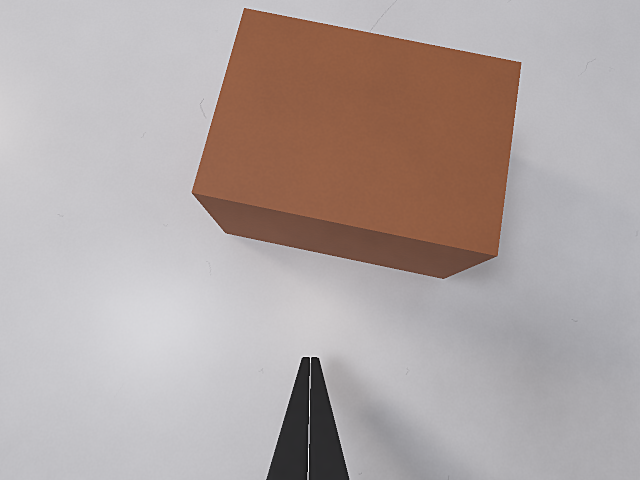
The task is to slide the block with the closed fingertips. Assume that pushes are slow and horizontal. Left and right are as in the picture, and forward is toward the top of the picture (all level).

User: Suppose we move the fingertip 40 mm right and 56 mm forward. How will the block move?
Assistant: It slides, and turns counterclockwise by about 40° (seen from above).

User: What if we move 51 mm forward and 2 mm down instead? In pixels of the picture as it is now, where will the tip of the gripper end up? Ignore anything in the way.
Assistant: [312, 188]

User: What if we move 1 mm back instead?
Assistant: [310, 373]

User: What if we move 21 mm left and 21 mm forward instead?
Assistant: [233, 291]
